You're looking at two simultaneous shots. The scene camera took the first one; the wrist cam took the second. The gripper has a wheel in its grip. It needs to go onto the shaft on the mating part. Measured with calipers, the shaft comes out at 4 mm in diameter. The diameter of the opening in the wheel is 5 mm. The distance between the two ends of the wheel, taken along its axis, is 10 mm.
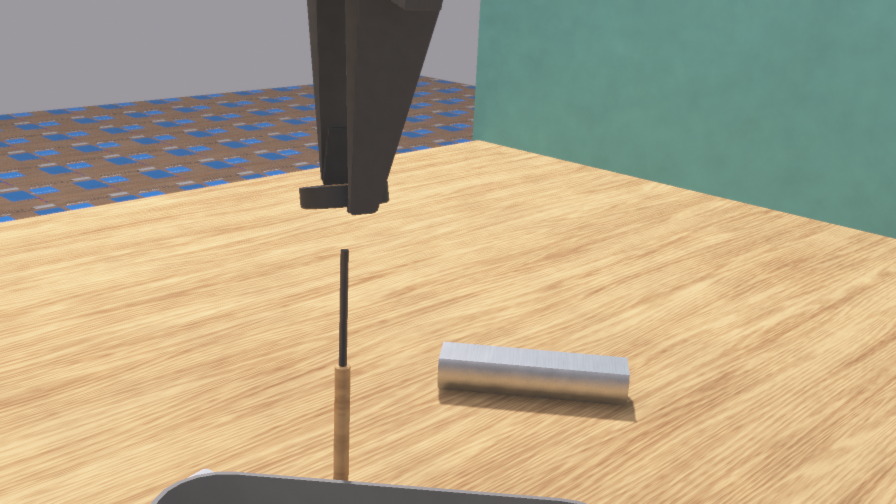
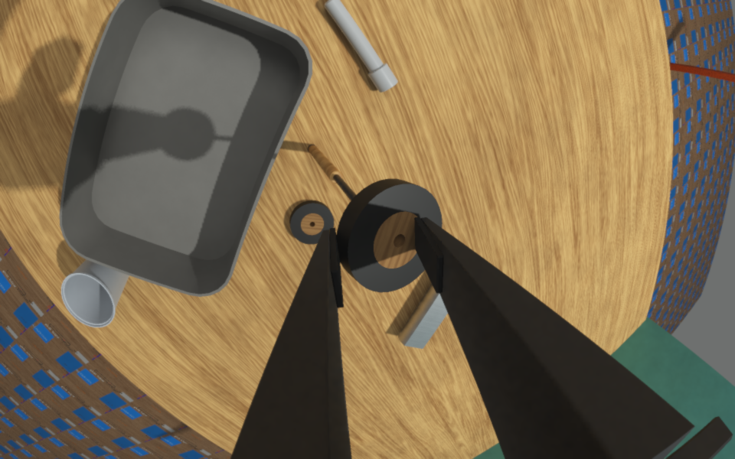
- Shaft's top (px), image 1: (344, 250)
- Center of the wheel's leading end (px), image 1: (345, 205)
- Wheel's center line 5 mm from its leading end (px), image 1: (344, 194)
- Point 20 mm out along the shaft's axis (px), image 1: (345, 208)
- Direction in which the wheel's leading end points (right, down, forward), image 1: [0.07, 0.99, 0.11]
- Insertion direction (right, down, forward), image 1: [-0.05, 0.95, 0.31]
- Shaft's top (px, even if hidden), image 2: (365, 211)
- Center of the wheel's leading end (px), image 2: (384, 231)
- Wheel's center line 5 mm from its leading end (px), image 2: (392, 236)
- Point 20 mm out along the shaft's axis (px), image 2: (380, 230)
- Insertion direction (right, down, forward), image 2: [-0.30, -0.39, 0.87]
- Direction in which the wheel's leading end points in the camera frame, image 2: [-0.52, -0.32, 0.79]
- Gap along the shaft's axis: 21.3 mm
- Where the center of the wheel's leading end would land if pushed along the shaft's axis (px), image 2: (367, 212)
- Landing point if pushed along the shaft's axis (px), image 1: (344, 249)
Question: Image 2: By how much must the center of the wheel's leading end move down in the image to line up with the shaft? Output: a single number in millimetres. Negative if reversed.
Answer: -0.3
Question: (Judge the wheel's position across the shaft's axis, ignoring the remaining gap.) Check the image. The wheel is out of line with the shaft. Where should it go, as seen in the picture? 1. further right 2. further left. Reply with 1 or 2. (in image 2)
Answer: 2
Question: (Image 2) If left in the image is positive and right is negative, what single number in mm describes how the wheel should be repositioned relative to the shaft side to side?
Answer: +1.0 mm
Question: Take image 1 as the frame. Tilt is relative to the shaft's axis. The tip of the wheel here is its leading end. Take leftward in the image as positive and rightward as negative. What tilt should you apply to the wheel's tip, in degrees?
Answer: 6°
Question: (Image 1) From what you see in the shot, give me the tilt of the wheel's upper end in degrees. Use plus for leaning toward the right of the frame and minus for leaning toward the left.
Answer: -6°
